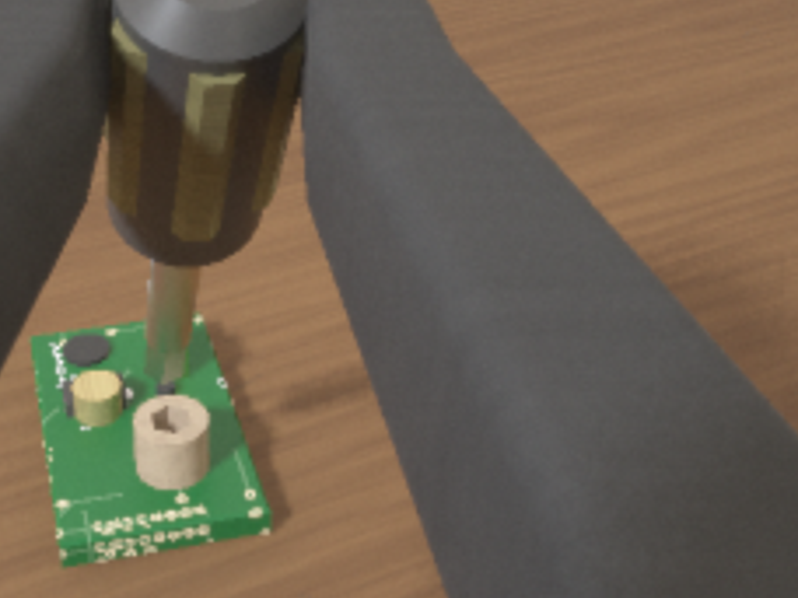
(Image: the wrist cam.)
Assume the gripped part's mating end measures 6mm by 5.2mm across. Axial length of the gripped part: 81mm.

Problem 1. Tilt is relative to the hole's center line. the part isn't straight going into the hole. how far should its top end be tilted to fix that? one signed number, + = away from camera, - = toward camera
+27.7°

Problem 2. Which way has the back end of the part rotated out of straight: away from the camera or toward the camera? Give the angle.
Toward the camera, 27.7°

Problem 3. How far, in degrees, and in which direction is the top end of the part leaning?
4.1° to the right

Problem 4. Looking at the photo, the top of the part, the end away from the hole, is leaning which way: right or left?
right

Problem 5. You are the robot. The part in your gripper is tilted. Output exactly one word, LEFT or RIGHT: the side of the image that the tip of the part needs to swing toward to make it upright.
RIGHT

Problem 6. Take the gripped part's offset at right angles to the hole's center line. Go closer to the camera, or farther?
Farther.

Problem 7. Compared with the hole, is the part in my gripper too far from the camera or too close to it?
It's too close to the camera.

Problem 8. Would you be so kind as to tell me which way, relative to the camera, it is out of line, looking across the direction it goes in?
Toward the camera
